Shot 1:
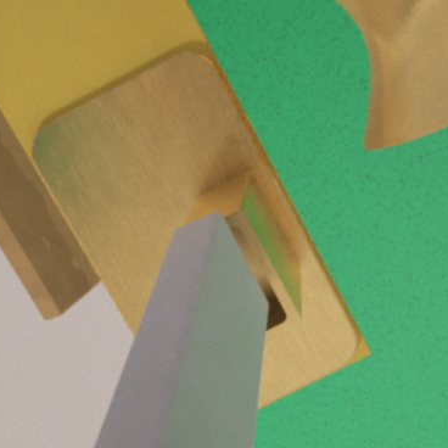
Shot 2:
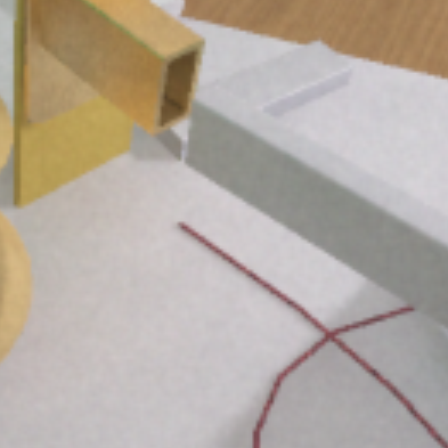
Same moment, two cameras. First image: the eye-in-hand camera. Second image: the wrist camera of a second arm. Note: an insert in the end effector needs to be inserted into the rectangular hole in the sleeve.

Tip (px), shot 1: (221, 270)
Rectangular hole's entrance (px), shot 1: (239, 284)
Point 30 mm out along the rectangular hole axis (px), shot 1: (234, 314)
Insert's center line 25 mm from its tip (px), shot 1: (213, 305)
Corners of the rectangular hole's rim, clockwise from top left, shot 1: (188, 248), (237, 223), (289, 319), (242, 343)
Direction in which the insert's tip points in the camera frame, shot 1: [0.00, -0.39, 0.92]
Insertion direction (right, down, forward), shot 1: [-0.02, -0.29, 0.96]
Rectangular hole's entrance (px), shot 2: (178, 88)
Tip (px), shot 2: (201, 125)
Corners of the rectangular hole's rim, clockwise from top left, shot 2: (168, 62), (198, 47), (187, 113), (158, 128)
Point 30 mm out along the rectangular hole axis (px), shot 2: (237, 133)
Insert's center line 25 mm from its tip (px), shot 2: (255, 158)
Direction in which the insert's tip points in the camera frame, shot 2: [-0.75, -0.47, 0.47]
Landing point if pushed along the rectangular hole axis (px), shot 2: (175, 106)
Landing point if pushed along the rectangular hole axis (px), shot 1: (224, 258)

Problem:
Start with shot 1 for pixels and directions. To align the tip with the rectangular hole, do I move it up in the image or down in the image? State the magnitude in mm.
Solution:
7.3 mm down

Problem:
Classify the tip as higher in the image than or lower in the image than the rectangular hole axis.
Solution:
Higher

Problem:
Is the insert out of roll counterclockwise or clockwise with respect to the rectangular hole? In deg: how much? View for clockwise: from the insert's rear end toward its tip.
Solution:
2° clockwise

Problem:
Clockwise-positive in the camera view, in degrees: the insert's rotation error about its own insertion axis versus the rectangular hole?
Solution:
2°

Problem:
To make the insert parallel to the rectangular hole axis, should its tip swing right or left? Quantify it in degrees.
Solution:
1° left

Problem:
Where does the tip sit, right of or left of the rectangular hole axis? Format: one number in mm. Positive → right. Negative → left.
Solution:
-4.0

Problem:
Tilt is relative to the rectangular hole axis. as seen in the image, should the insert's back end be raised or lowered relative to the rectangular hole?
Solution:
it should be raised.

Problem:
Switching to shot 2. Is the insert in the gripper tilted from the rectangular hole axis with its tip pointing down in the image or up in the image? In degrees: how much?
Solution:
6° down

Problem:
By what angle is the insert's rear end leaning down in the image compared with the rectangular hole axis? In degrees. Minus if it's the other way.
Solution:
-6

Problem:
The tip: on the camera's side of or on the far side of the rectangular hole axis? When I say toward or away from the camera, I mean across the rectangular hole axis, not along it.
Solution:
Far side

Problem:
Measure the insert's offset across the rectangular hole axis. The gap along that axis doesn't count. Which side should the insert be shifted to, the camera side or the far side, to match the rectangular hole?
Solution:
The camera side, 6.2 mm.
